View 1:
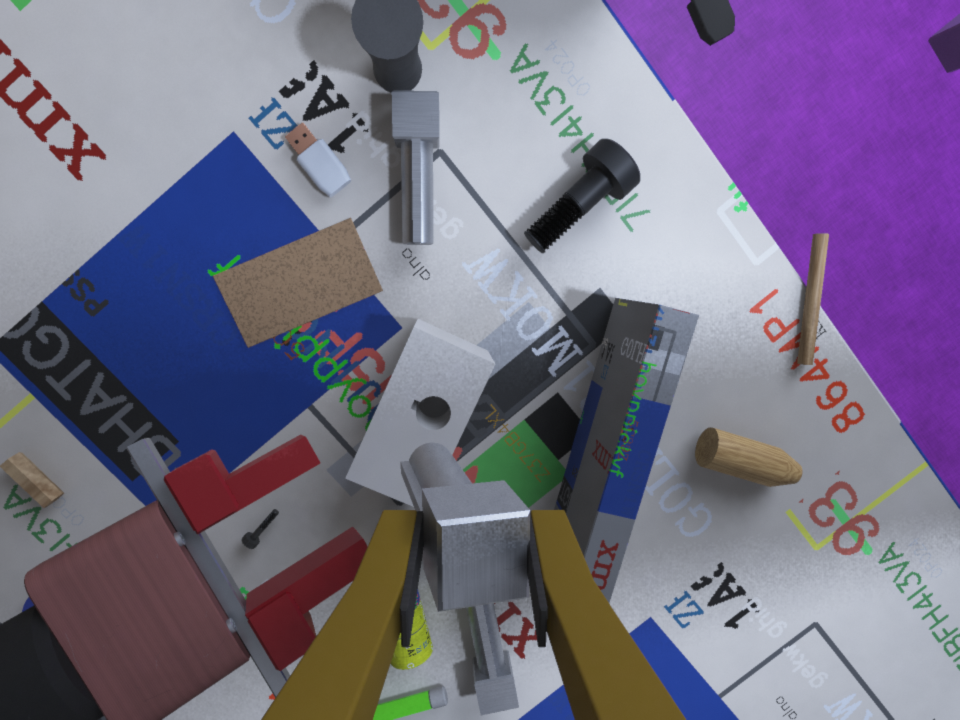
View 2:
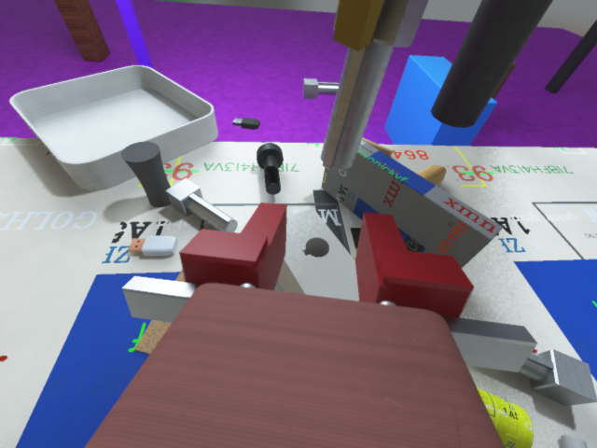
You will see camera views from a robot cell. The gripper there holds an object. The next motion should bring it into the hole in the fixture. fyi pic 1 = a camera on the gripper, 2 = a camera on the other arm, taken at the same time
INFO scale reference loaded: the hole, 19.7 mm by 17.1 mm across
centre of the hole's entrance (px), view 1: (433, 413)
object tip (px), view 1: (430, 463)
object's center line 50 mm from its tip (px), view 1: (462, 522)
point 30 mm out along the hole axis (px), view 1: (432, 430)
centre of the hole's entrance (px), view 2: (317, 247)
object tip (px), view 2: (336, 161)
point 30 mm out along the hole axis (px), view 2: (323, 219)
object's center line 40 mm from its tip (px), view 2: (363, 71)
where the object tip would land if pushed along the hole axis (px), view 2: (317, 247)
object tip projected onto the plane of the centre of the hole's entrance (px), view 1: (433, 413)

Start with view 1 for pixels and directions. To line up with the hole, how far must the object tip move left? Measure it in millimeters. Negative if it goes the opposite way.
-0.1

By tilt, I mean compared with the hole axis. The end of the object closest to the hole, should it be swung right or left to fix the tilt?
It should be swung right.

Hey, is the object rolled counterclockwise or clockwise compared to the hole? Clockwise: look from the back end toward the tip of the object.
counterclockwise

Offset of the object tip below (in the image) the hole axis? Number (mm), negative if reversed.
0.0

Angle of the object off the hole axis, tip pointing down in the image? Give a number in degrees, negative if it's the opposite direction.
0

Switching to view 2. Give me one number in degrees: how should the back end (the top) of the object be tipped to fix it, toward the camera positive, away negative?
+11°
